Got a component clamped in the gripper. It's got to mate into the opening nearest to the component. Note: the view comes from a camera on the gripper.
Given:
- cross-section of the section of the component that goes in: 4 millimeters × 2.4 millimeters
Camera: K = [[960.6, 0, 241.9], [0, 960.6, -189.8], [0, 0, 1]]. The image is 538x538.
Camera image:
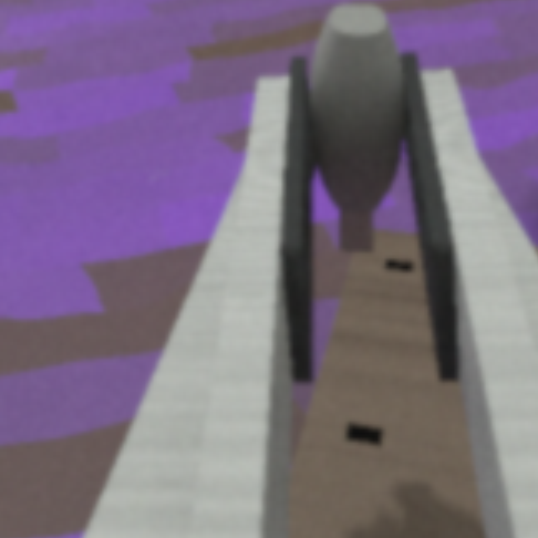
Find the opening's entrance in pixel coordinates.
[364, 434]

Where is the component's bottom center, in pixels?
[355, 244]

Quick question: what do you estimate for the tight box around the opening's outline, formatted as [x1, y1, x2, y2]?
[344, 422, 384, 446]

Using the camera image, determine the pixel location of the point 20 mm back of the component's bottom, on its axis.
[357, 107]

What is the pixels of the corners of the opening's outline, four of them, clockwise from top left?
[348, 422], [384, 428], [381, 446], [344, 439]

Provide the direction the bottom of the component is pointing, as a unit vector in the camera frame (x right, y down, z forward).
[0.03, 0.93, 0.36]

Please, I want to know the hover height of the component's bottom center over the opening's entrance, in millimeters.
25.4

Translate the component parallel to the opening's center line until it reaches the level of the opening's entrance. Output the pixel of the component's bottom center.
[363, 433]

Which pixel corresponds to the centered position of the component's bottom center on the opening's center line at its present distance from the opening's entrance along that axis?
[356, 244]

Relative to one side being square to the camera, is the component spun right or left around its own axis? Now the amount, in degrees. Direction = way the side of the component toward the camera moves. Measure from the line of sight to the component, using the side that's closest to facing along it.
Unclear from this view: somewhere between 6° left and 25° right. A closer look or another angle would help.

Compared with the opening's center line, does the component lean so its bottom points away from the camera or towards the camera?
Away

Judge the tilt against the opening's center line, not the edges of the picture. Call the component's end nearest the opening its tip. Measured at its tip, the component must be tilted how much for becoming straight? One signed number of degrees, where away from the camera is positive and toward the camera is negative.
-13°

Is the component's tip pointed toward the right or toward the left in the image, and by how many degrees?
Toward the left, 2°

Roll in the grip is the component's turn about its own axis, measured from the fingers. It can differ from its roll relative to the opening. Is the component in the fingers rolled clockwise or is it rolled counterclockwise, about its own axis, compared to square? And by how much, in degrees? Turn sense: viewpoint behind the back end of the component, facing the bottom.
Unclear from this view: somewhere between 23° clockwise and 8° counterclockwise. I'd look again from closer, or from another side.

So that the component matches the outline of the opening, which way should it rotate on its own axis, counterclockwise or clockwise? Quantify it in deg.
Unclear from this view: somewhere between 32° clockwise and 1° clockwise. A closer look or another angle would help.
